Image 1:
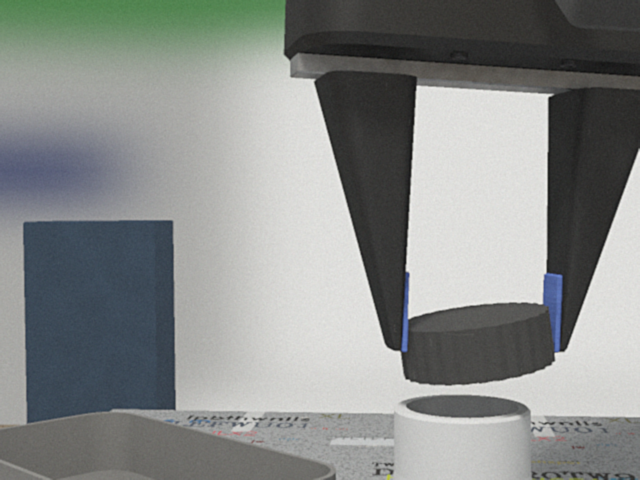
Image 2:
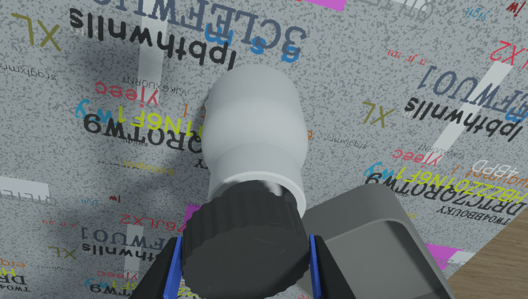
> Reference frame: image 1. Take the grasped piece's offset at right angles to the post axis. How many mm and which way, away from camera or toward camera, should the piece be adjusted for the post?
1.8 mm toward the camera.
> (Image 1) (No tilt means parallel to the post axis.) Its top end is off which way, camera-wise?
Toward the camera.
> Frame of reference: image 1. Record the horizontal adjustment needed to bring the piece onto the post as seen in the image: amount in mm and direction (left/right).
5.4 mm left
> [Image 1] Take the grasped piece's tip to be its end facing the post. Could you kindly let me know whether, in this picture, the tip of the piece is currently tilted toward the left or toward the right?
The tip is tilted toward the right.
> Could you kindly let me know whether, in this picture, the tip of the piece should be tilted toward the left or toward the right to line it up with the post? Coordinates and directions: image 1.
The tip should be tilted toward the left.
